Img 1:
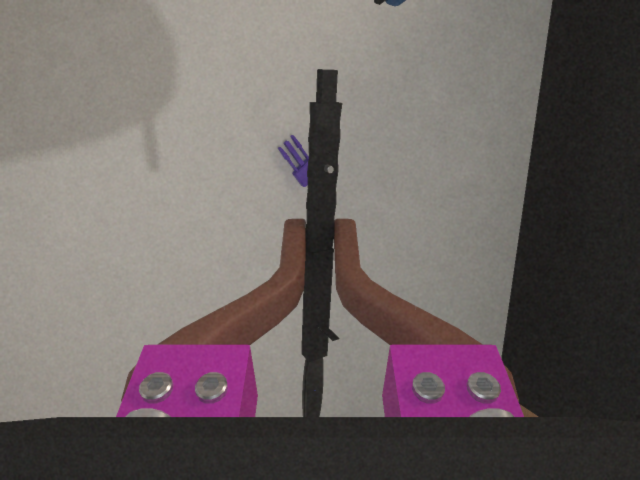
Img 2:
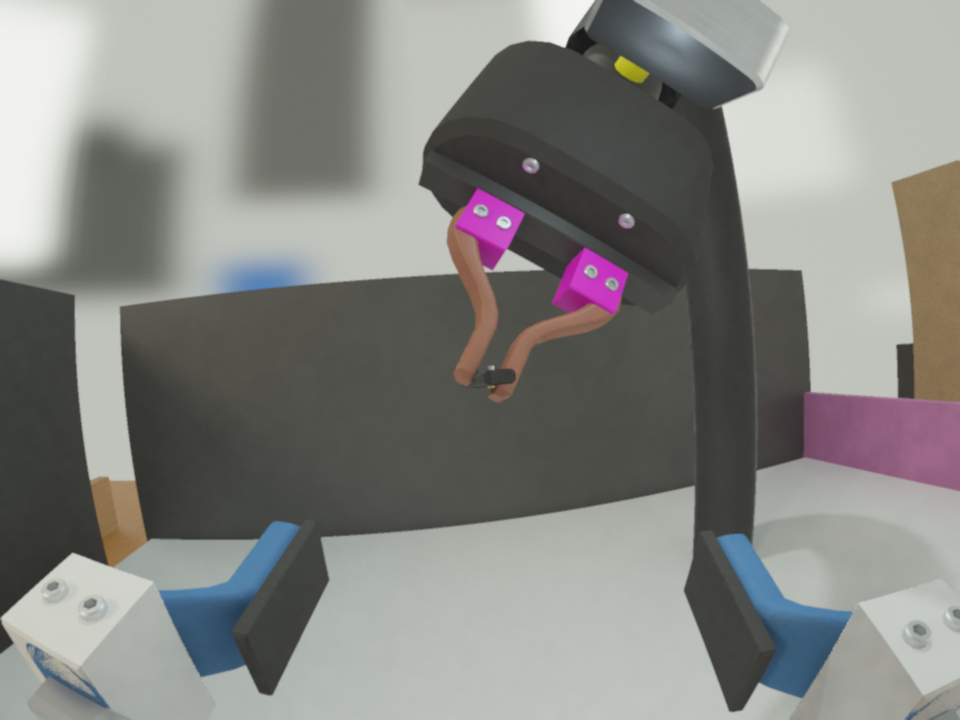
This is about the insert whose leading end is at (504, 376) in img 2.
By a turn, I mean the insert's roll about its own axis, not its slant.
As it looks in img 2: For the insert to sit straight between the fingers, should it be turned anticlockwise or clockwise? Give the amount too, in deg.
Clockwise, 32°

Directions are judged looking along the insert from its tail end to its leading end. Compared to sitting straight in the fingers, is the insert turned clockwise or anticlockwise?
Clockwise

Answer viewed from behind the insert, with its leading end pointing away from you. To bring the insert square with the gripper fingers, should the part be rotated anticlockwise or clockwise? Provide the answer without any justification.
Anticlockwise

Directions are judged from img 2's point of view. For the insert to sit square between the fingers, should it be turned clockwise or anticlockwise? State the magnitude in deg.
Clockwise, 32°
